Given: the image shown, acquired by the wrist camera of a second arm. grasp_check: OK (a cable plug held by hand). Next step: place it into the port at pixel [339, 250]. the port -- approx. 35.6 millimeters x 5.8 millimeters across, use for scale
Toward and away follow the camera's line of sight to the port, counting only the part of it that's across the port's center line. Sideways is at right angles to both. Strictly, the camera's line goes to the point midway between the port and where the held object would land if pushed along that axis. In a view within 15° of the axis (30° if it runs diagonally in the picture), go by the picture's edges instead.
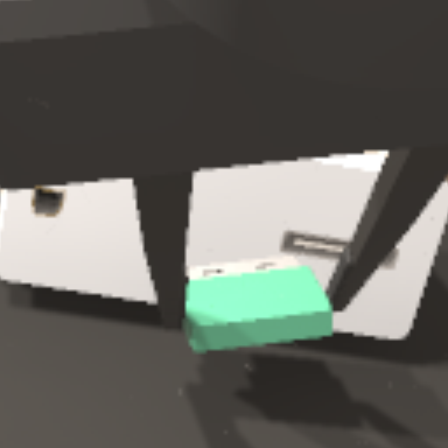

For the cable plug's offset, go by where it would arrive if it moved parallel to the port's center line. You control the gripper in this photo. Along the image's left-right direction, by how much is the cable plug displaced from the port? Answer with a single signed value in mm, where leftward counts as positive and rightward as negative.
+30.1 mm
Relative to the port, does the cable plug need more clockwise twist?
Yes.
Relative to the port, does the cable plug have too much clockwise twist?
No.
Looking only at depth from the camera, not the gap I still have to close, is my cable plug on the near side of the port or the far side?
It's on the near side.
